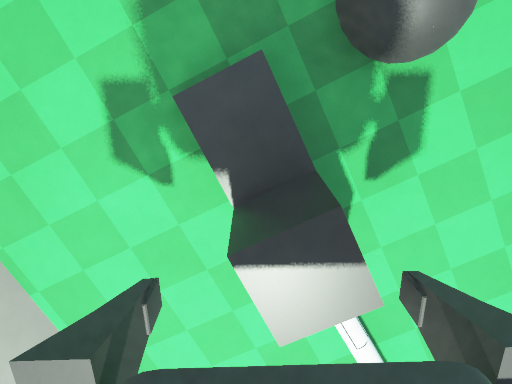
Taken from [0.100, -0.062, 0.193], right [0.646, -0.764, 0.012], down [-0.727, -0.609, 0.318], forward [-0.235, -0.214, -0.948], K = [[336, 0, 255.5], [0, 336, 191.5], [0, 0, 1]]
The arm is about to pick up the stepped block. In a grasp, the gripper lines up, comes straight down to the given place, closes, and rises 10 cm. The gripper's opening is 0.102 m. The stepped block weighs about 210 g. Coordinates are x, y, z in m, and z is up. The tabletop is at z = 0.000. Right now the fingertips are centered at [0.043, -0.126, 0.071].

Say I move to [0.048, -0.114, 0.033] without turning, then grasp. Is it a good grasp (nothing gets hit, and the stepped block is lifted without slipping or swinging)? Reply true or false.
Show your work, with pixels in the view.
Open fingertips: [165, 229] and [361, 224]
Their height above the table: 0.033 m
Way in: clear.
The fingers overlap it by 0.035 m from their tips.
Width at the pads: 0.057 m
Once gripped, the pads press on it about 10° from head-on.
Weight: about 210 g
Center of mass: [287, 221], 0.000 m horizontally from the middle of where it's gripped
The pads can hold that.
Answer: true
